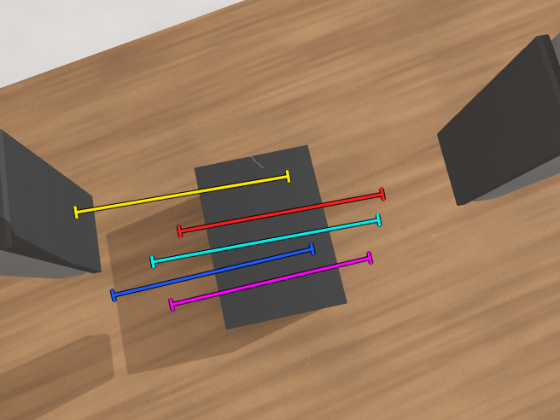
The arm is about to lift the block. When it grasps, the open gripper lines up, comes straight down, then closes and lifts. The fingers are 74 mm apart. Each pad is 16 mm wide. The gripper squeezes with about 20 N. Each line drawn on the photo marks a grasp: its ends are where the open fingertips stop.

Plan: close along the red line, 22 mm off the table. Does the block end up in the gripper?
Yes.
